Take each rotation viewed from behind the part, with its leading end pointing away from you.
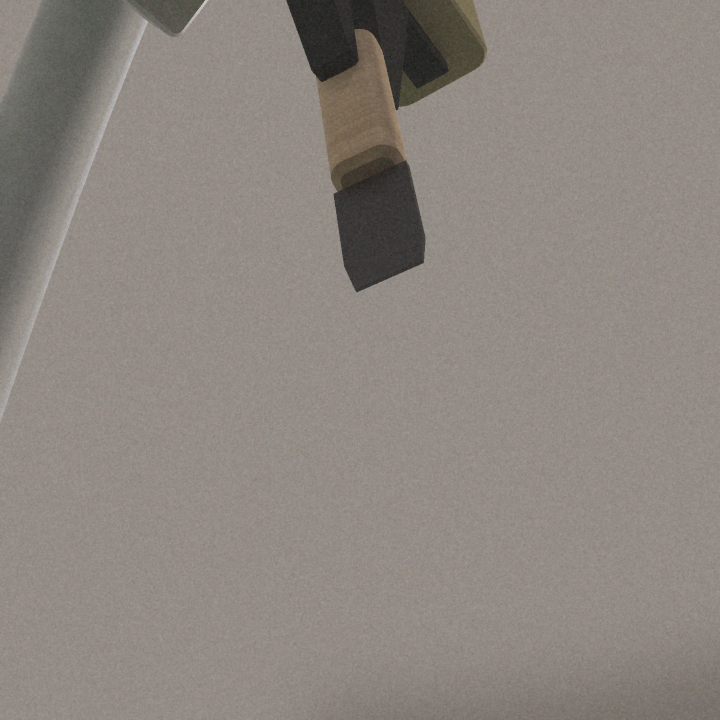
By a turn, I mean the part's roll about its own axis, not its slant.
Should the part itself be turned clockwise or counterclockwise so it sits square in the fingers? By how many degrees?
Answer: Clockwise, 6°
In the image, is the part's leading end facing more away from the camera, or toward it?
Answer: Toward
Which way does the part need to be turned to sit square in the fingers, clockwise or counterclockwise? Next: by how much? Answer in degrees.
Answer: Clockwise, 6°
